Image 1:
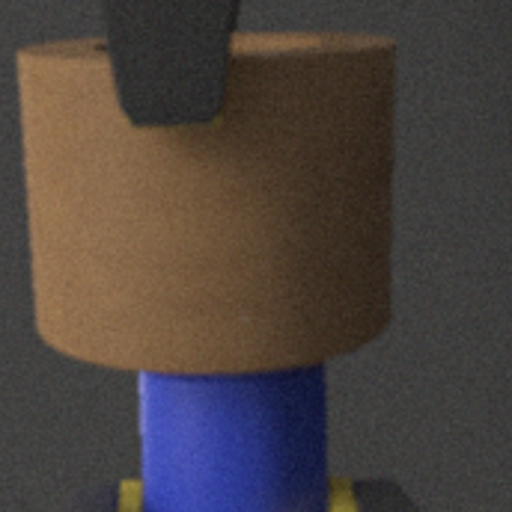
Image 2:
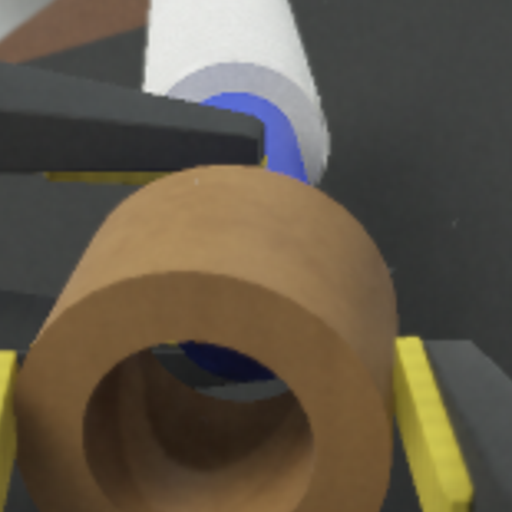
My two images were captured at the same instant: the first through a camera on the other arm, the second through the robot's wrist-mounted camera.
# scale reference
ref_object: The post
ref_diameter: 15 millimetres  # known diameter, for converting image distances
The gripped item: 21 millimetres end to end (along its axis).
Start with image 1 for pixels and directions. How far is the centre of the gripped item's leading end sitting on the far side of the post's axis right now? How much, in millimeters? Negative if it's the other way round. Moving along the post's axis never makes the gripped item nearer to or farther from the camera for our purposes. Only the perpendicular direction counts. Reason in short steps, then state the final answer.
Image 1: leading end at [214, 318], post at [232, 345]
Image 2: leading end at [235, 314], post at [252, 316]
Let g be the gap along the axis, d the offset away from image 1's camera, and s the offset to the right in image 1
s ≈ -1.4 mm
In image 1 it looks 2.1 mm out along the axis: 0.99 g + 0.15 d = 2.1
In image 2 it looks -1.5 mm across the axis (right is positive): 1.0 d - 0.07 s = -1.5
Solving: g = 2.4 mm, d = -1.6 mm
Final answer: -1.6
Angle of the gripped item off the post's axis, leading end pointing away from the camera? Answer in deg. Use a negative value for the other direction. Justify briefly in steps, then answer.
If it were straight, the gripped item would be seen about 83° from end-on
It's seen about 73° from end-on
Its back end leans 83 - 73 = 10° towards the camera, so its leading end points away from the camera
Final answer: 10
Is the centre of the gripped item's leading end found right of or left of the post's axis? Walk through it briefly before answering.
Leading end at [214, 318], post at [232, 345]
Gap along the axis ≈ 2.4 mm
Pushed straight on, it lands at [214, 348]
Its miss has a component of 17.5 px left
Scale that way ≈ 12.6 px/mm
Offset = 17.5 / 12.6 = 1.4 mm
Final answer: left
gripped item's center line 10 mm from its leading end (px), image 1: [210, 193]
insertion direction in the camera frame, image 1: [0.03, 0.99, 0.14]
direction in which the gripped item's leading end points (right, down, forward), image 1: [0.03, 0.95, 0.30]
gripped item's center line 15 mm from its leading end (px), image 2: [209, 402]
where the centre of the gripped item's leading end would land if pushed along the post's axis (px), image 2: [234, 302]
